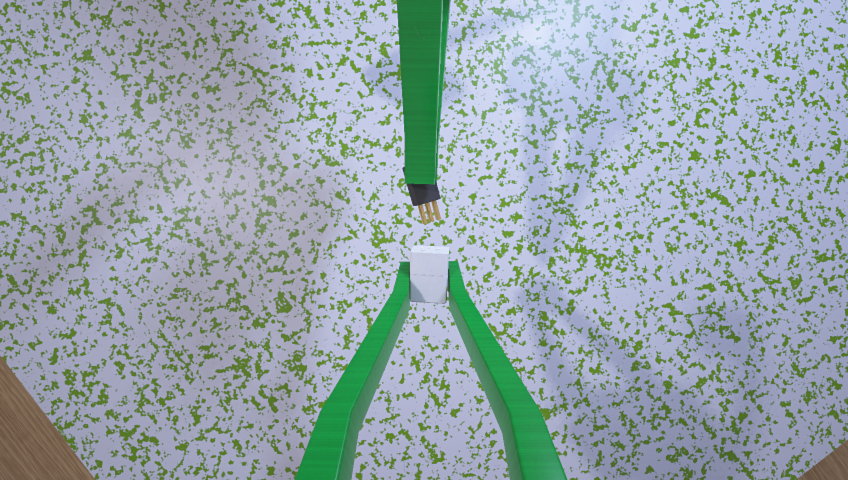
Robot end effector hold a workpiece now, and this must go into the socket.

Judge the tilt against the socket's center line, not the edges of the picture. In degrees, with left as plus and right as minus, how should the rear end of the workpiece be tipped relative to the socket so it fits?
-17°

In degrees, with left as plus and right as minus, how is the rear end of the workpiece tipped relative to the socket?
+17°

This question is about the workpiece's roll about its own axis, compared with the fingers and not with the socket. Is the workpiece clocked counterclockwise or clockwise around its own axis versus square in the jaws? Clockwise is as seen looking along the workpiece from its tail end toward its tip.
counterclockwise

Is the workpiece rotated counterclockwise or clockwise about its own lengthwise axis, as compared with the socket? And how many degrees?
Can't tell exactly from this view: somewhere between 1° counterclockwise and 29° counterclockwise. I'd look again from closer, or from another side.

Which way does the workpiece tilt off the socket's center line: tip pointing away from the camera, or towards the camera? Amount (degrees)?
towards, 2°

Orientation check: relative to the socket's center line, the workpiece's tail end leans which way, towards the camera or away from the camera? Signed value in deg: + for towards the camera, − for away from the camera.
-2

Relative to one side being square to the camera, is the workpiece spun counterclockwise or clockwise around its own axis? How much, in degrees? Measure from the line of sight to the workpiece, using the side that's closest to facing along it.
Unclear from this view: probably between 0° and 28° counterclockwise. A closer look or another angle would help.

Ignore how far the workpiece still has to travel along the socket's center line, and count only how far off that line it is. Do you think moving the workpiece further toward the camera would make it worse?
No

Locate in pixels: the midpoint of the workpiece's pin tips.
(431, 221)

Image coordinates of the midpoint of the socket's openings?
(430, 249)

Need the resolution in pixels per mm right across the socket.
2.1

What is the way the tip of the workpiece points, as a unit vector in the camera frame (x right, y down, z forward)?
[0.27, 0.95, 0.16]

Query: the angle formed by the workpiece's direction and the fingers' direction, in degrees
17°

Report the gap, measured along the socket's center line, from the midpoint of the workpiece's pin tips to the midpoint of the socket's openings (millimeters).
12.6 mm

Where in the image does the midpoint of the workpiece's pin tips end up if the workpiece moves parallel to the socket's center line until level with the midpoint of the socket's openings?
(431, 247)
